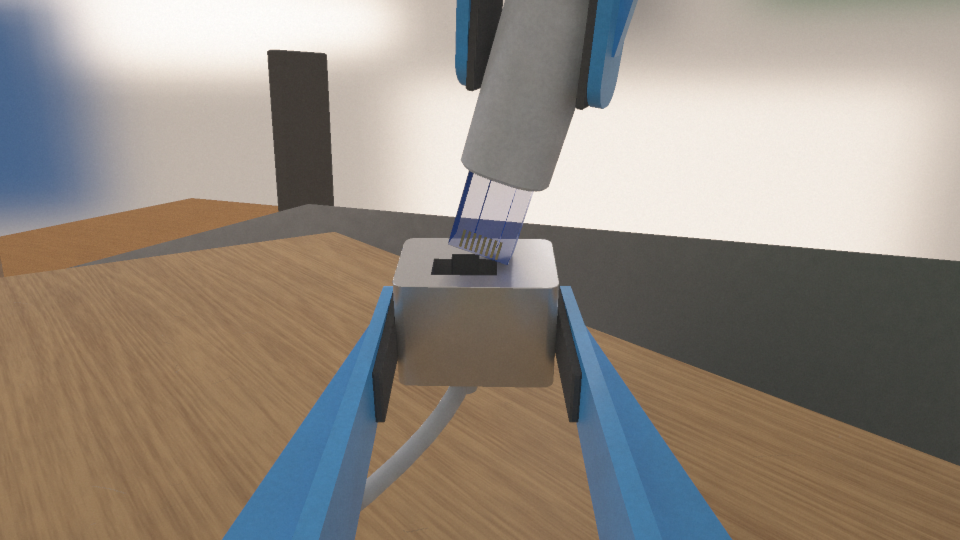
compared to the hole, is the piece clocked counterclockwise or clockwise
clockwise

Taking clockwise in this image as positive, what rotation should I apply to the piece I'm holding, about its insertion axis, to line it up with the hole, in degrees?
-11°

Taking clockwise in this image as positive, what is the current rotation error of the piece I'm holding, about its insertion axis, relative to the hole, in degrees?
+11°

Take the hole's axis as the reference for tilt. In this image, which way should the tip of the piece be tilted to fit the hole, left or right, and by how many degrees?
Right, 16 degrees

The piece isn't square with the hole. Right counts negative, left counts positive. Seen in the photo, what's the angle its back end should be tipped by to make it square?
16°

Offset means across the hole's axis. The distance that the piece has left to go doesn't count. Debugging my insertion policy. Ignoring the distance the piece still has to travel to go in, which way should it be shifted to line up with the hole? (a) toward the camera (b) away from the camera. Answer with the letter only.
a

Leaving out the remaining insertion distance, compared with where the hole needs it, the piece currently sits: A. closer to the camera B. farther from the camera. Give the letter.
B

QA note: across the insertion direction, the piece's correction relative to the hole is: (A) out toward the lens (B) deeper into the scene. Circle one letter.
A

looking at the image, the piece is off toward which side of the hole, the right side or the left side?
the right side

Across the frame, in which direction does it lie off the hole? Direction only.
right

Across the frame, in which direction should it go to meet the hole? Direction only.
left
